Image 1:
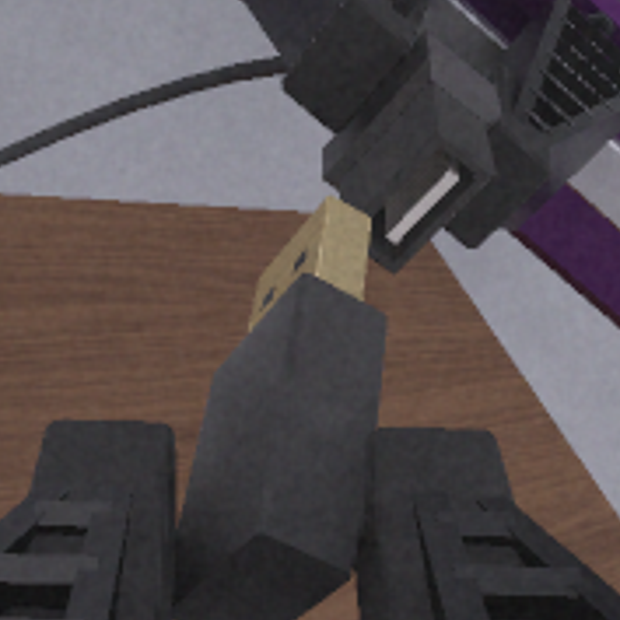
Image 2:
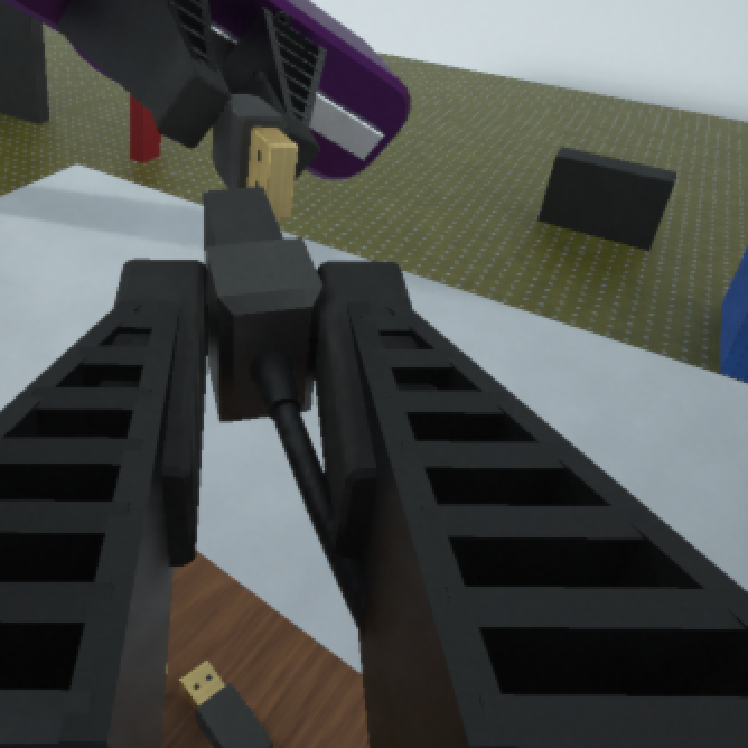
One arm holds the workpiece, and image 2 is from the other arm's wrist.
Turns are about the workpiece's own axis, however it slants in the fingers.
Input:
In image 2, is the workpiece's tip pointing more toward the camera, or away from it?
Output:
toward
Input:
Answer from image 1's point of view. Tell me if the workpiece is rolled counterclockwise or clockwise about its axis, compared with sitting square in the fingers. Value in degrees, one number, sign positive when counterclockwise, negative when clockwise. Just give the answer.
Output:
-28
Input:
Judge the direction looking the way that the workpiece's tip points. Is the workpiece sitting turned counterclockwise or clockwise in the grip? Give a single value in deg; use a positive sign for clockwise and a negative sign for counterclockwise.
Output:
28
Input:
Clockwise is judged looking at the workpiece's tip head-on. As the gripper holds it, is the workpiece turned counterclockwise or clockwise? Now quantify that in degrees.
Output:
counterclockwise, 28°
